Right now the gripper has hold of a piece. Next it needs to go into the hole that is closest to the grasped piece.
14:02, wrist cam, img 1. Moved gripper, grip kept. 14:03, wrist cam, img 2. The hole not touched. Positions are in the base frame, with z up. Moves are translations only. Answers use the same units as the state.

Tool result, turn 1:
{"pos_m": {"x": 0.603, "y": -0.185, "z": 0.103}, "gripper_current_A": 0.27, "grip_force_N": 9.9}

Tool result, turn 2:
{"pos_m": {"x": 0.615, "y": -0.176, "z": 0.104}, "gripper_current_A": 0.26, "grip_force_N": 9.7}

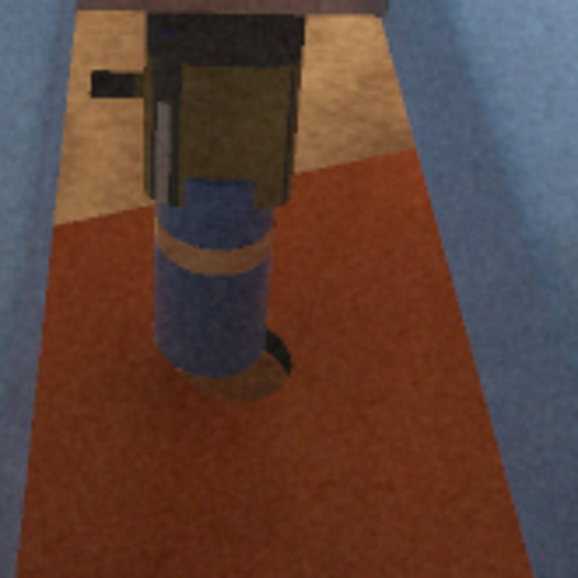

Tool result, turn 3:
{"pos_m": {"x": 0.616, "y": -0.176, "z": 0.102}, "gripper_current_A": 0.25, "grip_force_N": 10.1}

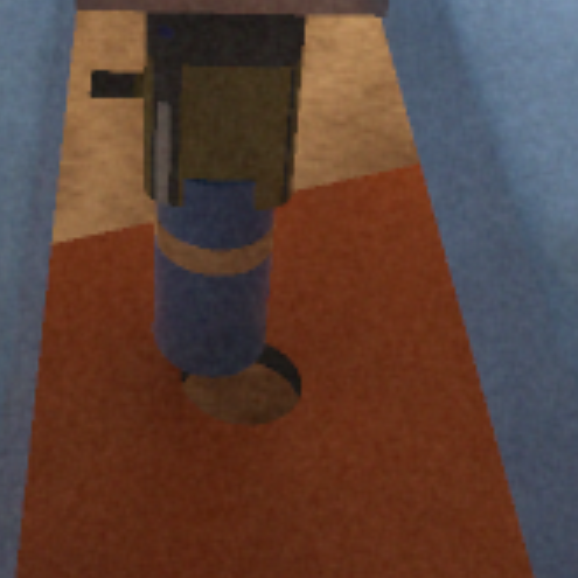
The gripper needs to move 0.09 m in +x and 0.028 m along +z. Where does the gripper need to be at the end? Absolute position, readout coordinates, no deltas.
{"x": 0.706, "y": -0.176, "z": 0.130}

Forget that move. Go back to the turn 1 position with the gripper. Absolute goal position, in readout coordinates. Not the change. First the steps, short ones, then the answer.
Now at {"x": 0.616, "y": -0.176, "z": 0.102}
Move by {"x": -0.013, "y": -0.009, "z": 0.001}
x: 0.616 - 0.013 = 0.603
y: -0.176 - 0.009 = -0.185
z: 0.102 + 0.001 = 0.103
Final answer: {"x": 0.603, "y": -0.185, "z": 0.103}

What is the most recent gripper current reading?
0.25 A
